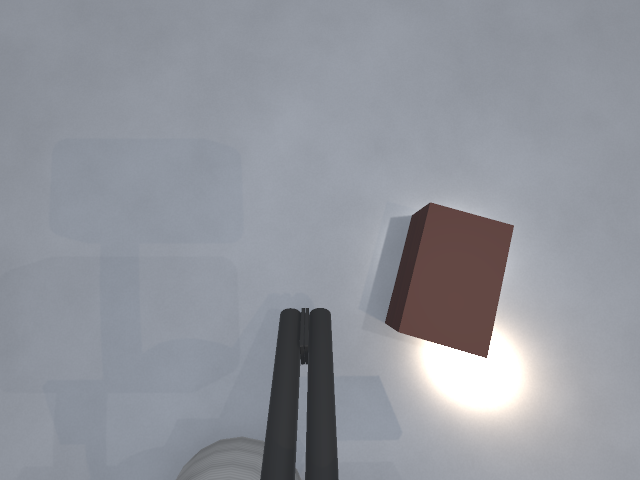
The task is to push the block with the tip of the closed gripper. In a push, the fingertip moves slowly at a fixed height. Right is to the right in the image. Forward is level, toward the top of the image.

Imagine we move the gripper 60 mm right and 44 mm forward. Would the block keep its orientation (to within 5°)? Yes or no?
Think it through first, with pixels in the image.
The push goes from (305, 317) to (456, 203).
In the image, it goes mostly right.
The center of mass is at (444, 277).
The push's line passes above the center of mass.
Pushing right, above the center of mass, turns it clockwise.
Answer: No
